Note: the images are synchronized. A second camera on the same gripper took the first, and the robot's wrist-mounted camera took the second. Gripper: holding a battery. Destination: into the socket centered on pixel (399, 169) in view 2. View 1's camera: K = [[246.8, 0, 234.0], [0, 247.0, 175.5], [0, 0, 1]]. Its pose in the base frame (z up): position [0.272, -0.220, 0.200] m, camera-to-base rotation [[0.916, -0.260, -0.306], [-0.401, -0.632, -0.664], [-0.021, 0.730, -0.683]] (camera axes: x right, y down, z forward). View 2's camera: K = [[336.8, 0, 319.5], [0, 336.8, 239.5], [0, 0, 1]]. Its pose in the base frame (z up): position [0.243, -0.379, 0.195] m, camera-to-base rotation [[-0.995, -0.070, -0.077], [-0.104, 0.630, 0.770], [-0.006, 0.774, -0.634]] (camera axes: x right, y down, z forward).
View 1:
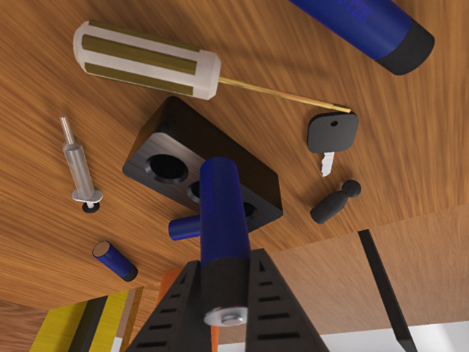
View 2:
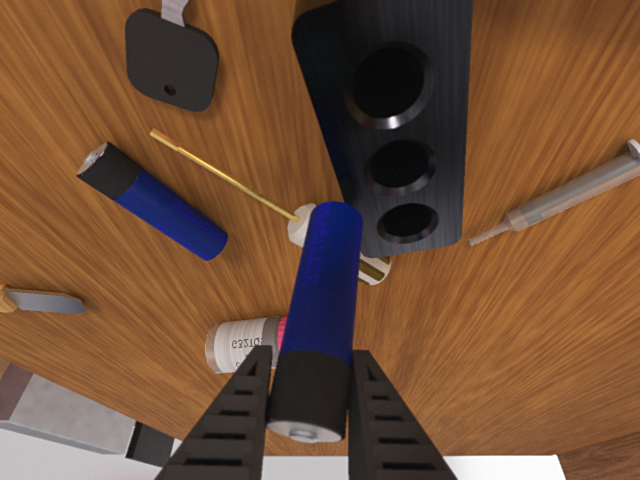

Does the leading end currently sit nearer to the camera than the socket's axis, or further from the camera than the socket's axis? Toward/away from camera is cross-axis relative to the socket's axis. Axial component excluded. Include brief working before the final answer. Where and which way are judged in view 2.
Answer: View 2: leading end at (336, 220), socket at (399, 169)
View 1: leading end at (218, 170), socket at (206, 193)
Let g be the gap along the axis, d the offset away from view 2's camera, and s the offset to the right in view 2
s ≈ -22.3 mm
In view 2 it looks 10.9 mm out along the axis: 0.65 g + 0.75 d + 0.12 s = 10.9
In view 1 it looks -11.5 mm out along the axis: 0.78 g - 0.4 d + 0.48 s = -11.5
Solving: g = 5.7 mm, d = 13.1 mm
=> Further

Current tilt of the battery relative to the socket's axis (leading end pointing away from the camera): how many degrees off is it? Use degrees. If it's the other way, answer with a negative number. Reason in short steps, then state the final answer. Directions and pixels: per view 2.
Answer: Leading end at (336, 220)
50 mm back along its center line: (314, 364)
If it were straight, that would be at (341, 368)
The difference has a component of 3.4 px nearer to the camera
At about 1.53 px/mm, that's 3.4 / 1.53 = 2.2 mm
Its back end leans asin(2.2 / 50) = 3° that way, so its leading end points further from the camera
=> 3

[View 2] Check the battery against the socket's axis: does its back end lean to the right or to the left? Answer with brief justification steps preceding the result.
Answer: Leading end at (336, 220)
50 mm back along its center line: (314, 364)
If it were straight, that would be at (341, 368)
The difference has a component of 25.7 px to the left
At about 3.98 px/mm, that's 25.7 / 3.98 = 6.5 mm
Its back end leans asin(6.5 / 50) = 7° that way, so its leading end points to the right
=> Left

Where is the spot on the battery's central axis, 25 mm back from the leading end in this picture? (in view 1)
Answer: (222, 211)

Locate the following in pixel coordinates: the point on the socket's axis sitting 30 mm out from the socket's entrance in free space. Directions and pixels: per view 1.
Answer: (200, 240)

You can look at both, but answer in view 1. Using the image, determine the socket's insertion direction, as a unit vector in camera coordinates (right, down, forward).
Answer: [0.02, -0.73, 0.68]

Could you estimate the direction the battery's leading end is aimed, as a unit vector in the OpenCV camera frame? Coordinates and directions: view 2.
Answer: [0.14, -0.75, 0.64]

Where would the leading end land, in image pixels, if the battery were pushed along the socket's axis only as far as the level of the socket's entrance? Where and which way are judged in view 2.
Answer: (335, 208)

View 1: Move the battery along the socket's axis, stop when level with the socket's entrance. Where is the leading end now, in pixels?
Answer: (219, 162)

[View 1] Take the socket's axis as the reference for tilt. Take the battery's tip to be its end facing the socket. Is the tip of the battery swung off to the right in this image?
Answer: No.

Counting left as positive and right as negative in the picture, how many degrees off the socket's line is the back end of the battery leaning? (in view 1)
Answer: -7°

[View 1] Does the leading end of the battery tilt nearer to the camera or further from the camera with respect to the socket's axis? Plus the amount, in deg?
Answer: 4° further

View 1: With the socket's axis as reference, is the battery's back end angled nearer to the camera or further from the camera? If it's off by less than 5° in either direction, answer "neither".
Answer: neither

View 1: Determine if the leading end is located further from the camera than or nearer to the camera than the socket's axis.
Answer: Nearer
